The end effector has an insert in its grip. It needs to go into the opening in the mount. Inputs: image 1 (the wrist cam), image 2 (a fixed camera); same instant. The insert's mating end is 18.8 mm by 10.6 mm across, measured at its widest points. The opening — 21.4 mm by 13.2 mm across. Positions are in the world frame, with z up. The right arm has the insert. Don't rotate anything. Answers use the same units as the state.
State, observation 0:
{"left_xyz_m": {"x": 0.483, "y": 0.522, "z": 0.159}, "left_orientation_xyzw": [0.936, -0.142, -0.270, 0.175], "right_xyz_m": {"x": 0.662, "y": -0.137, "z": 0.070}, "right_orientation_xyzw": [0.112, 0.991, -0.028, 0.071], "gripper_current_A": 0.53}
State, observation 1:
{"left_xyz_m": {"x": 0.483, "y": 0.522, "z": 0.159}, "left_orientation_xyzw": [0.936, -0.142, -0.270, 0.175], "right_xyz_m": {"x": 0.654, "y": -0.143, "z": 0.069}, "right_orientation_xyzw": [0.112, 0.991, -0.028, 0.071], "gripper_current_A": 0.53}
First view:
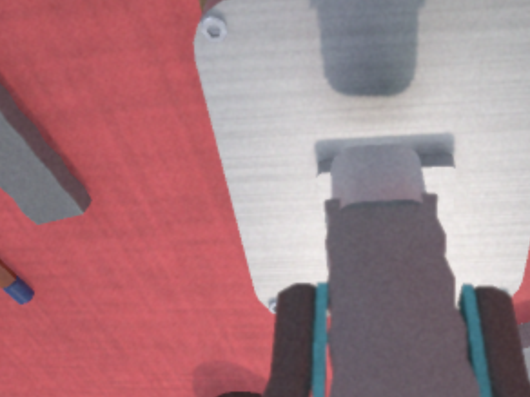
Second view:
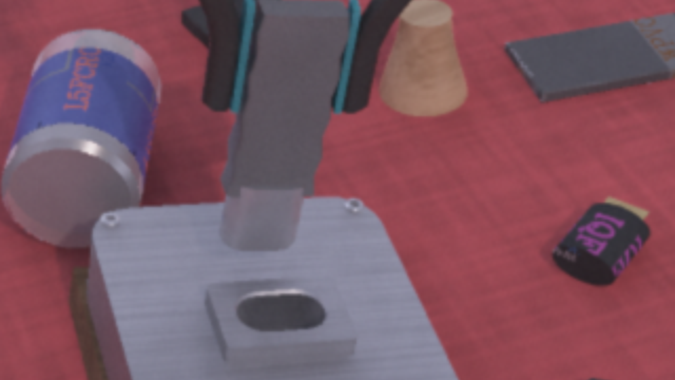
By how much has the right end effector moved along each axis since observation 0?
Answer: {"x": -0.008, "y": -0.006, "z": -0.001}

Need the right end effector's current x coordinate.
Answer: 0.654 m
